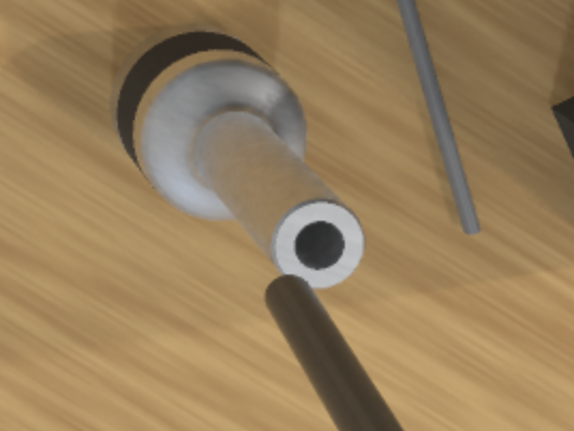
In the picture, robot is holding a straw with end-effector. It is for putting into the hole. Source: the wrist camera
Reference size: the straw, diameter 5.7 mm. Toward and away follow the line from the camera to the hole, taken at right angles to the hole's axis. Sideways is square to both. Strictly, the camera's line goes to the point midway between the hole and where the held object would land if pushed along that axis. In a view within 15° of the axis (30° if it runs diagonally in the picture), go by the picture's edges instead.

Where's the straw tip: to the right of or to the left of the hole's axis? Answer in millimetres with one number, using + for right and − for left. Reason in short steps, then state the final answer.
Tip at (289,297), hole at (319,245)
Gap along the axis ≈ 11.5 mm
Pushed straight in, it lands at (255,255)
Its miss has a component of 55.6 px left
Scale that way ≈ 8.11 px/mm
Offset = 55.6 / 8.11 = 6.9 mm
Answer: -6.9

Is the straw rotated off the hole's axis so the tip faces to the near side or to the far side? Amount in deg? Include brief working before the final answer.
If it were straight, the straw would be seen about 32° from end-on
It's seen about 28° from end-on
Its rear end leans 32 - 28 = 4° to the near side, so its tip points to the far side
Answer: far side, 4 deg

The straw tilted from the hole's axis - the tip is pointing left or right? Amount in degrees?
right, 4 deg
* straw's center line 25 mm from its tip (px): (355,406)
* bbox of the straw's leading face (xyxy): [264, 274, 313, 321]
